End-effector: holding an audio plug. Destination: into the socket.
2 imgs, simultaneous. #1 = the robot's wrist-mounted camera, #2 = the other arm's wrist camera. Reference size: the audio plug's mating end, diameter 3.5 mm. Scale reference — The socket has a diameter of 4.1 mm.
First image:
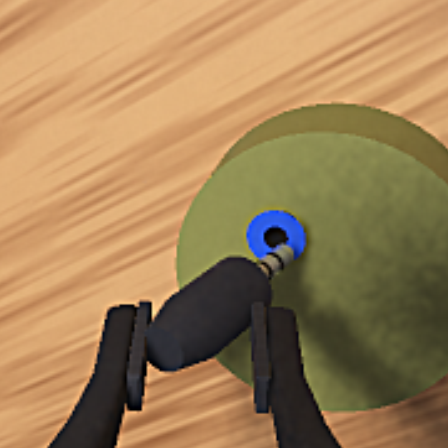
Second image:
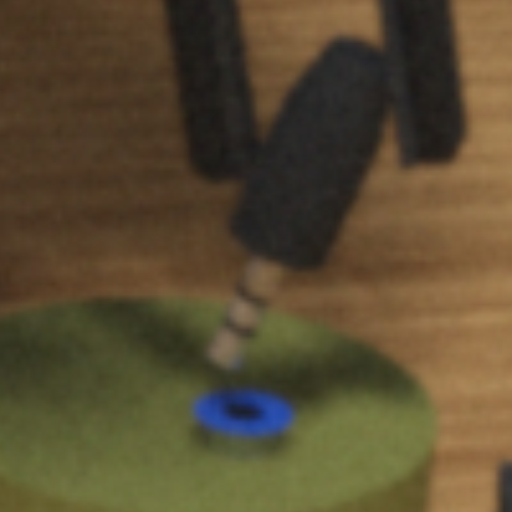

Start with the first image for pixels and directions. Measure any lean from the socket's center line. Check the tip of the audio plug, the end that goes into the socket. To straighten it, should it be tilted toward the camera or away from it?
Away from it
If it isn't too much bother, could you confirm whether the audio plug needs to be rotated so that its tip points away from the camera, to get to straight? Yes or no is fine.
Yes
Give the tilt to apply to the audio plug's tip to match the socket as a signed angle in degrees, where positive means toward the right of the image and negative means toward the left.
-17°
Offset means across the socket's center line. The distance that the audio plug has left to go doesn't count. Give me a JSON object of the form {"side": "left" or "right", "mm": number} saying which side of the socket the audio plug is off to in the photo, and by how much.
{"side": "right", "mm": 2}
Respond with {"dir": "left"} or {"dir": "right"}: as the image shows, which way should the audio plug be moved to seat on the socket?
{"dir": "left"}
